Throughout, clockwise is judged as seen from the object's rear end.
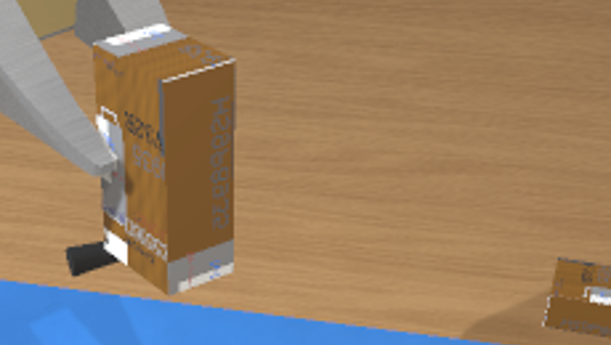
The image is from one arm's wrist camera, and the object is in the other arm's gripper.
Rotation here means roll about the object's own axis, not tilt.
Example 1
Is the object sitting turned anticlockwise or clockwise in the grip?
Anticlockwise

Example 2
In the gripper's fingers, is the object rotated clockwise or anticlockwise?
Anticlockwise
